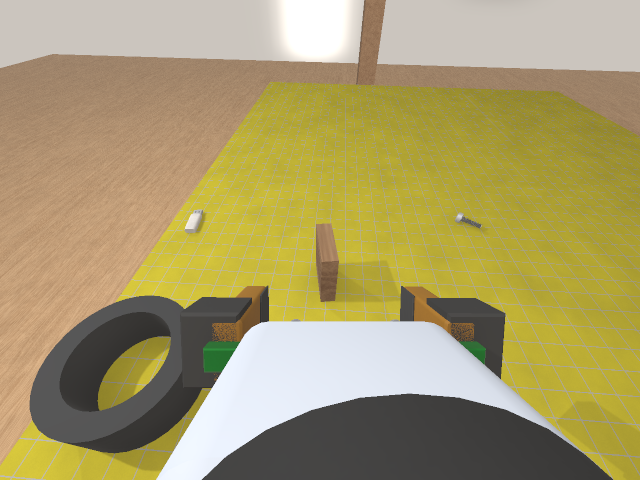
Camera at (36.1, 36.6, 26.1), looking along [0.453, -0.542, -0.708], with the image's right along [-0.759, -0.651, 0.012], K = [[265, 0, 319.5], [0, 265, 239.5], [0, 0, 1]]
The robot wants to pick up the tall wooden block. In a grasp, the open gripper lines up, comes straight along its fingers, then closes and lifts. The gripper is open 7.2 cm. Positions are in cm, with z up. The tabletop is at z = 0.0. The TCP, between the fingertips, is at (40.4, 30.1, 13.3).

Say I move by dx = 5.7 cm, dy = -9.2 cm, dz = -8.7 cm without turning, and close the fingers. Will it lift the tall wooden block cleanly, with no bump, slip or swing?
Yes
